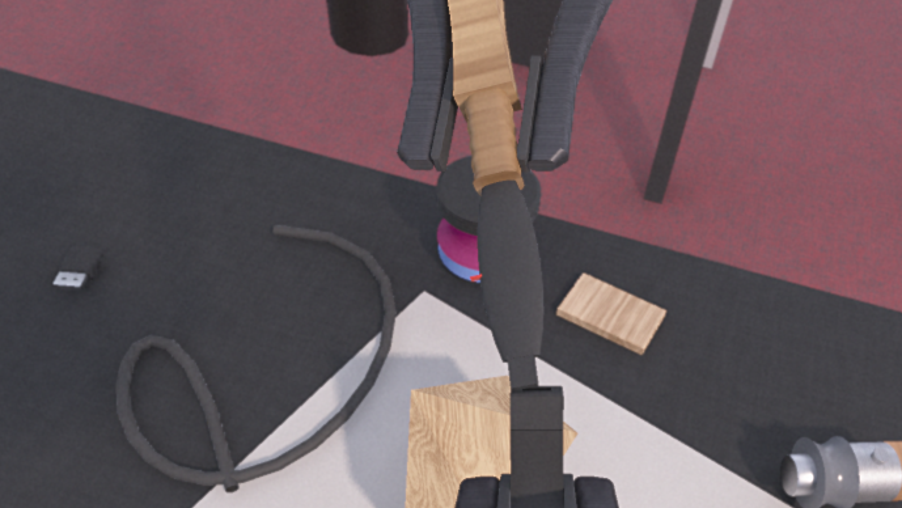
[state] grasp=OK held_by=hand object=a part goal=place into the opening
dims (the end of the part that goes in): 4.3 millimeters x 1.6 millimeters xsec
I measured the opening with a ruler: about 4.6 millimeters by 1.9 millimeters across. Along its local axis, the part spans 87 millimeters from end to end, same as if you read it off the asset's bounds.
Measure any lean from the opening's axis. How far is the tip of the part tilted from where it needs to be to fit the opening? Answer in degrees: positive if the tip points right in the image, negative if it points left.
+7.0°

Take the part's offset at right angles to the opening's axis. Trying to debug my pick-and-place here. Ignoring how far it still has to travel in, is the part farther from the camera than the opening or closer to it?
Closer

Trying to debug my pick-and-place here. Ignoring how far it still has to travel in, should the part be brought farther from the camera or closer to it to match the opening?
Farther

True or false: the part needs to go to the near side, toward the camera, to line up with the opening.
False

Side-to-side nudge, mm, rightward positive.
1.9 mm

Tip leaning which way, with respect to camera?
Toward the camera.

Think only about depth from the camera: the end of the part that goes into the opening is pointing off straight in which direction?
Toward the camera
